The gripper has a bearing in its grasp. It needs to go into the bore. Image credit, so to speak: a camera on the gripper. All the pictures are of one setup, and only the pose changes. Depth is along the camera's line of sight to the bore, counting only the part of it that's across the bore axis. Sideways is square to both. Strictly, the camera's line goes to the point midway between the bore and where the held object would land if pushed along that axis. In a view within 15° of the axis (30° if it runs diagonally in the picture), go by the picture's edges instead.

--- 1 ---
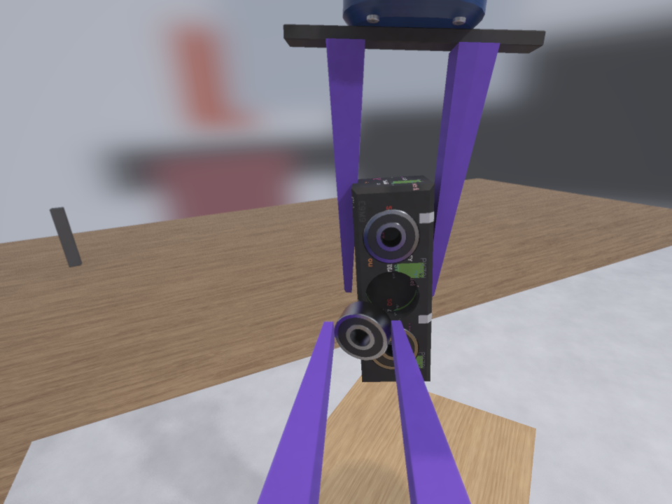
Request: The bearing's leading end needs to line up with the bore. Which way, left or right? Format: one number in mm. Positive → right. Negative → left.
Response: 14

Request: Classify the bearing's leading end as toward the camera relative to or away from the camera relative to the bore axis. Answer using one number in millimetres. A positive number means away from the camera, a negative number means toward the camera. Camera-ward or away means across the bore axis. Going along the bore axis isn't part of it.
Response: 11

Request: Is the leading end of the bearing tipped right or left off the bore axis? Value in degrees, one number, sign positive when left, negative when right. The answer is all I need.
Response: -17
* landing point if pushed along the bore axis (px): (366, 318)

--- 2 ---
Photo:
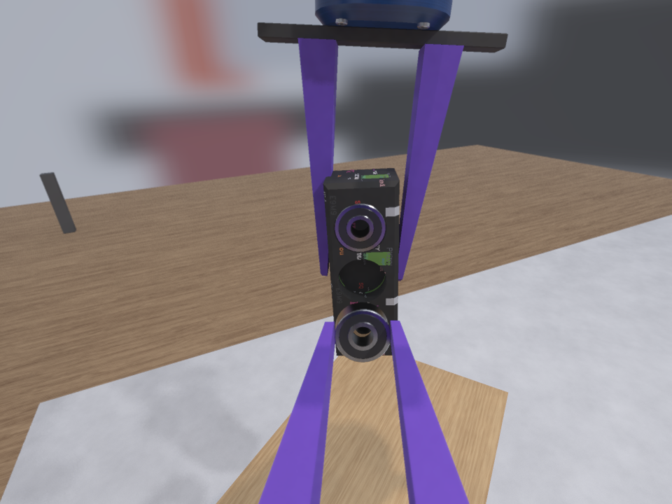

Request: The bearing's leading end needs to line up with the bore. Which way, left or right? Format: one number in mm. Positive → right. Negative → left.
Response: 0

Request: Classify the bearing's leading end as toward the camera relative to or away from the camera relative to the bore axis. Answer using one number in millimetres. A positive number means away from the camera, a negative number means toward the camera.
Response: 12

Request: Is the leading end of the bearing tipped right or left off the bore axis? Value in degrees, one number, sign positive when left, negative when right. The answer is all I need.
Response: 3
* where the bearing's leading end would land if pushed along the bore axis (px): (361, 300)

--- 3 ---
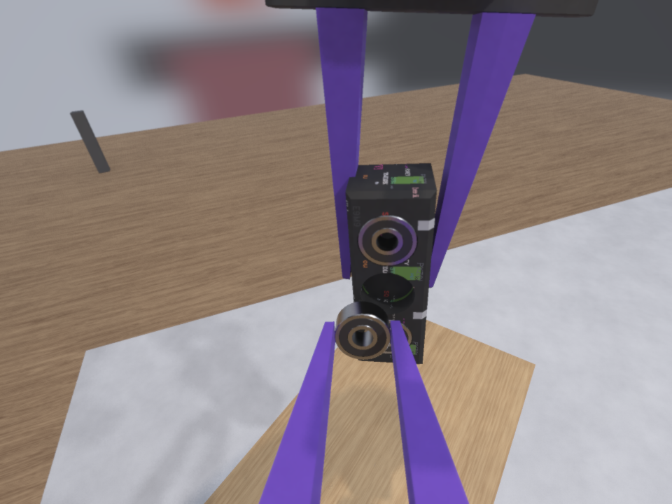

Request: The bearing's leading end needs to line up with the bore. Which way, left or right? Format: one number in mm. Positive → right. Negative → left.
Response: 11

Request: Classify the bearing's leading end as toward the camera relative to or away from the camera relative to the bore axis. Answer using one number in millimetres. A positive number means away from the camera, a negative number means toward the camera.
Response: 12

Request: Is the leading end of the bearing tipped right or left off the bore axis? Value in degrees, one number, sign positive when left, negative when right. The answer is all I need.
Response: 4
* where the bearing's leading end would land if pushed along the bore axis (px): (363, 311)

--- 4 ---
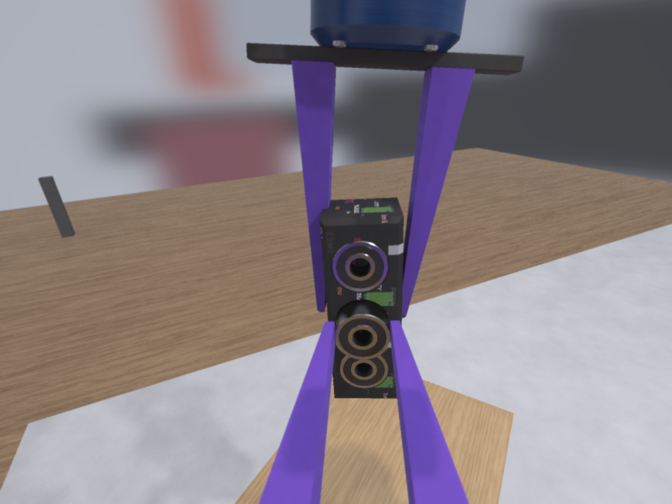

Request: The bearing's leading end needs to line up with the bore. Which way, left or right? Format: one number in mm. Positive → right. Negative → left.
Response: 0

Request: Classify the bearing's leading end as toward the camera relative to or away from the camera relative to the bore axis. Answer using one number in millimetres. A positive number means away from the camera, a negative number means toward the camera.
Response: 0

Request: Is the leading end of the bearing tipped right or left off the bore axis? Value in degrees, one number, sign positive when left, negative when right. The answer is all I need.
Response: 0
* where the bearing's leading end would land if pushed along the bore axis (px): (362, 322)

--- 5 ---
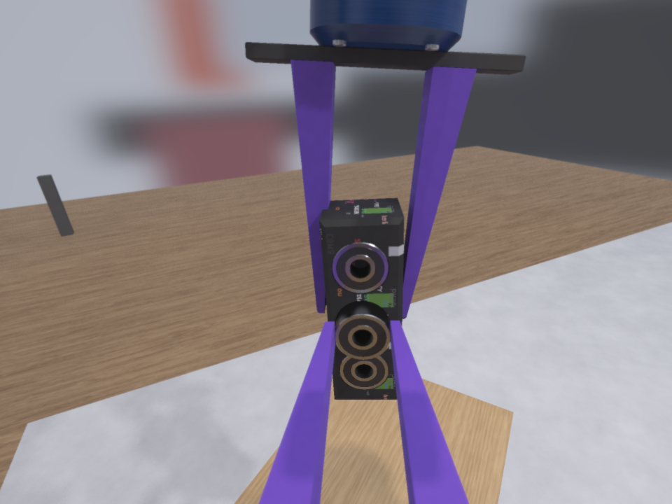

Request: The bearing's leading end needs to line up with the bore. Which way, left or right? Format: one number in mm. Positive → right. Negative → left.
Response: 0

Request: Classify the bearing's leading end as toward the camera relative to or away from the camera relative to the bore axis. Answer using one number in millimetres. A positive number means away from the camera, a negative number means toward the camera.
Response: 0

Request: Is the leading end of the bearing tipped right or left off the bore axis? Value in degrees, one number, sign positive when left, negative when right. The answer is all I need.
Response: 0
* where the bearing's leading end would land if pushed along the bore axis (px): (362, 323)

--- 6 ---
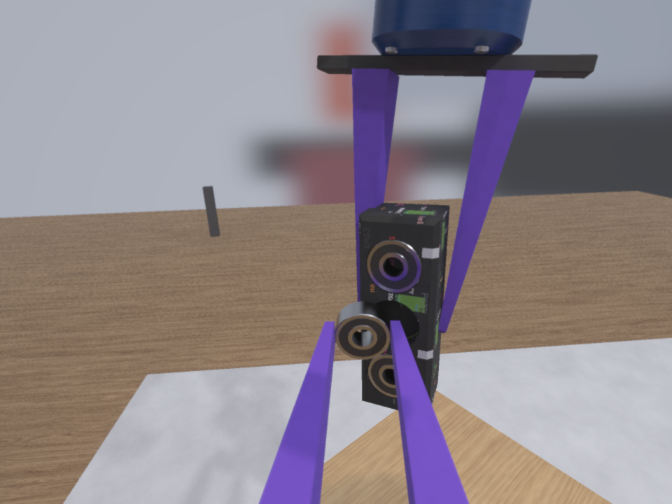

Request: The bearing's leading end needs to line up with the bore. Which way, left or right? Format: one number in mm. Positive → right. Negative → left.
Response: 12

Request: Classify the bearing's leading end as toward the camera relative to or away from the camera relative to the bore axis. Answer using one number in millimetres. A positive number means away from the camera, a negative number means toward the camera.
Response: 6

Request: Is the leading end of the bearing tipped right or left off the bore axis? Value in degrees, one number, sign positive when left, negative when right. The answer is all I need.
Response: 20
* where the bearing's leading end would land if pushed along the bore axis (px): (365, 319)
